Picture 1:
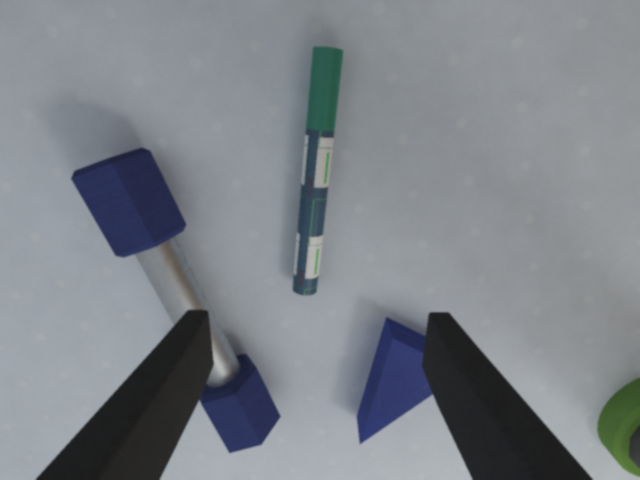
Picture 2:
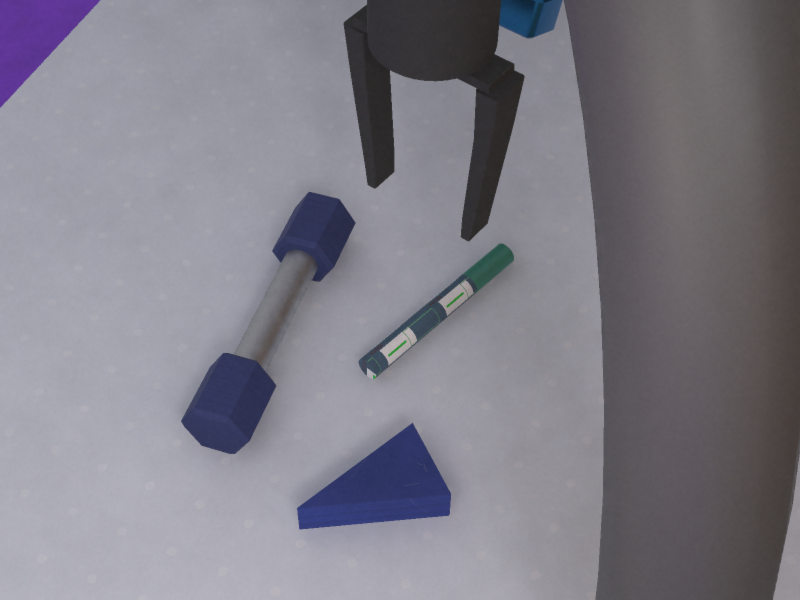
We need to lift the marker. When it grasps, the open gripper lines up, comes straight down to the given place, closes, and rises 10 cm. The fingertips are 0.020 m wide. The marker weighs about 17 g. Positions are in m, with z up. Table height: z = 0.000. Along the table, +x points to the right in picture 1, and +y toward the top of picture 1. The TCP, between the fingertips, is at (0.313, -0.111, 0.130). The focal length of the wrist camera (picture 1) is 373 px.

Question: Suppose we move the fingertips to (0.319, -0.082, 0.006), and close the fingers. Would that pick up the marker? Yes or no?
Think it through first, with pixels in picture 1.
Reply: Open fingertips: (275, 169) and (383, 171)
Their height above the table: 0.006 m
Way in: clear.
The fingers overlap it by 0.010 m from their tips.
Width at the pads: 0.016 m
Once gripped, the pads press on it head-on.
Weight: about 17 g
Center of mass: (315, 182), 0.007 m horizontally from the middle of where it's gripped
The pads can hold that.
Answer: Yes
